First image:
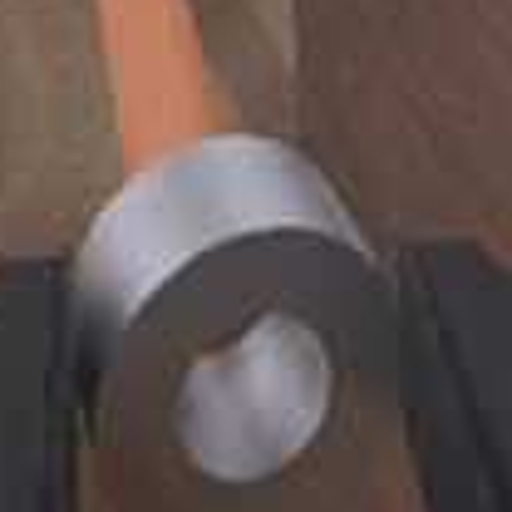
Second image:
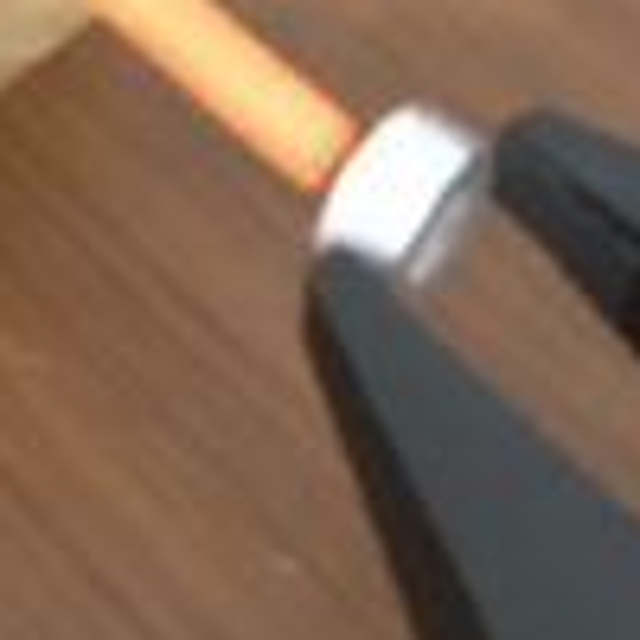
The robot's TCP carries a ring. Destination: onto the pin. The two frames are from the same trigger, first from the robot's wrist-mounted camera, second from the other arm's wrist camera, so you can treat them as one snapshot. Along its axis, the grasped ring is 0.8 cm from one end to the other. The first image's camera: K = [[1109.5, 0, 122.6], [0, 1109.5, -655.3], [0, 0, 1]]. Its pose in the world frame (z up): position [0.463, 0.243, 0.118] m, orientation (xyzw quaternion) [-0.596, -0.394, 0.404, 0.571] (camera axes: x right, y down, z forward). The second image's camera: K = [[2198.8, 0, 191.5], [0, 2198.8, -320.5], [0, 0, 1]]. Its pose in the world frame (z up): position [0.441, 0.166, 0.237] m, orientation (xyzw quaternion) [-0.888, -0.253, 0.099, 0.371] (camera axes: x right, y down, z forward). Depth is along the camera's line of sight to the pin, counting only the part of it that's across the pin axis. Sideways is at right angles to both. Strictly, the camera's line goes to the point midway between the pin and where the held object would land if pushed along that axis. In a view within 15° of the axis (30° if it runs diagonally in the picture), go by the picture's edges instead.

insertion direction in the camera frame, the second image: [-0.69, -0.51, 0.50]
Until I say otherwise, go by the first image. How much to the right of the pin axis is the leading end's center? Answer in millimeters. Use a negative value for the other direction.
0.3
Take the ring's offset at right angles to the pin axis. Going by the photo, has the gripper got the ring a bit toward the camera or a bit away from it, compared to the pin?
A bit away from the camera, 1.3 mm.
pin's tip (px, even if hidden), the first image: [192, 224]
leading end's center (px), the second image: [368, 191]
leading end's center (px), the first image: [211, 284]
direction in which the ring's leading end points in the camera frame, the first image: [-0.25, 0.00, 0.97]
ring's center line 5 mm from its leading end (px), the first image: [237, 351]
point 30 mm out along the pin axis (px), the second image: [585, 378]
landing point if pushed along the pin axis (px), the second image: [341, 169]
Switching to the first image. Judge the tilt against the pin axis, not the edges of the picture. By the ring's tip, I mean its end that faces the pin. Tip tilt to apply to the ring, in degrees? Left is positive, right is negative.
-7°
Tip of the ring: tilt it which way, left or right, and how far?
7° to the right
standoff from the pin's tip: 3.4 mm
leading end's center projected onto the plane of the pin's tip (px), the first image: [201, 241]
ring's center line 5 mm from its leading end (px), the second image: [411, 220]
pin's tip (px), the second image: [338, 165]
